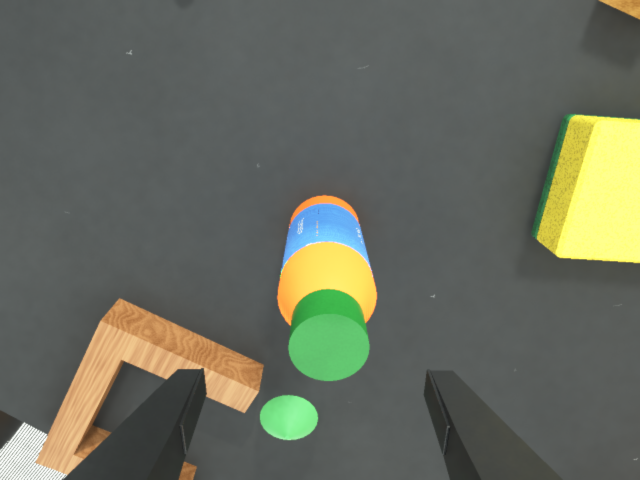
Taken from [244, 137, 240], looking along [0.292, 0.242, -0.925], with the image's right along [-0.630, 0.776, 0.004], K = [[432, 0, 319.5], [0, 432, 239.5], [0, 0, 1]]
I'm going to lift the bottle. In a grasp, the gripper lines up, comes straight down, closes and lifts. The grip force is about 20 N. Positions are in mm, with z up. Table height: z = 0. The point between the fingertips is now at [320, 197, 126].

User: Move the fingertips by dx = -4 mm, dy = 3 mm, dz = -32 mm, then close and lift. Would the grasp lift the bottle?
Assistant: Yes
